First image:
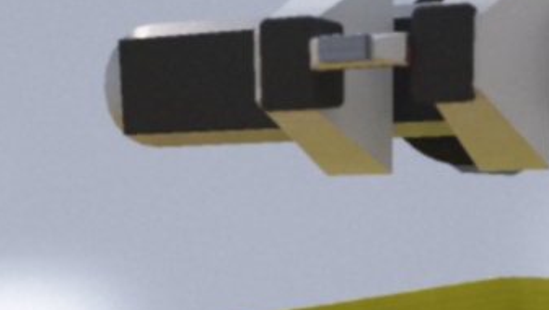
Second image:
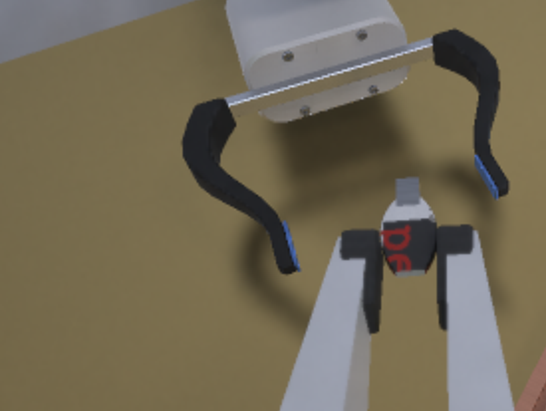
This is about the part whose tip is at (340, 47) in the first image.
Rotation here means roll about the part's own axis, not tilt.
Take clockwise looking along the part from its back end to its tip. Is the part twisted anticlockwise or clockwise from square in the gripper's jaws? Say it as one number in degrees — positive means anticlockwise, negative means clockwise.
0

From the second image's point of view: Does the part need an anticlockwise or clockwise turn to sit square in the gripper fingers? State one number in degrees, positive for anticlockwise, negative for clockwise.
0
